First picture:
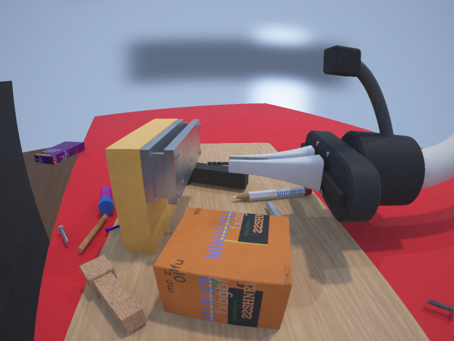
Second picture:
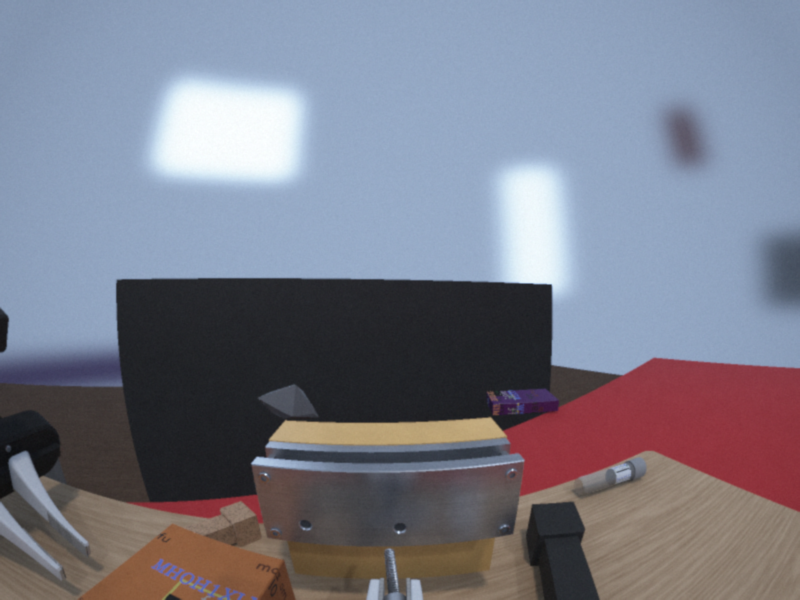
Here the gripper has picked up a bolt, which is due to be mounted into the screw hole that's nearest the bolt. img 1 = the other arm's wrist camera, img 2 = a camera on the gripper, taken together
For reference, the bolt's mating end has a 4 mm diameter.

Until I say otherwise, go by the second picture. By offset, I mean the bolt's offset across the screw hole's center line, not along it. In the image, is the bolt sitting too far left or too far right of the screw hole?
Left
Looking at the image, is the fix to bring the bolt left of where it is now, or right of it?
The fix is to bring it right.
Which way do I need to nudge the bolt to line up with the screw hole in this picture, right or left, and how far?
Right, 4.6 mm
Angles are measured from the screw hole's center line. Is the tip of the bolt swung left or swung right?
It's swung left.
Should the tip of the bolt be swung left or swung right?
It should be swung right.
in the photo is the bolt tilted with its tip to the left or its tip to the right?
left
